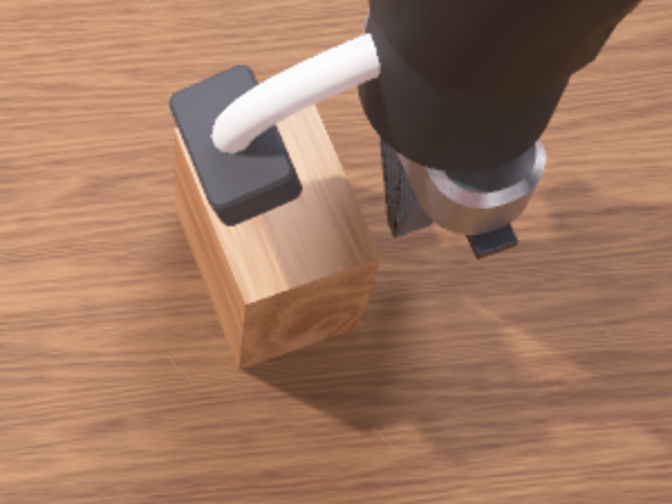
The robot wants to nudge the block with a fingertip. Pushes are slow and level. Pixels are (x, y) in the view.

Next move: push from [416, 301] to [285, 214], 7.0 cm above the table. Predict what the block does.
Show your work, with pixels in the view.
In the view, it goes mostly left.
The center of mass is at [270, 231]. Projected to the push's height, it's at [274, 206].
The push's line passes through the center of mass.
Pushing left, through the center of mass, slides it with almost no turn.
Answer: It slides along with almost no turn.
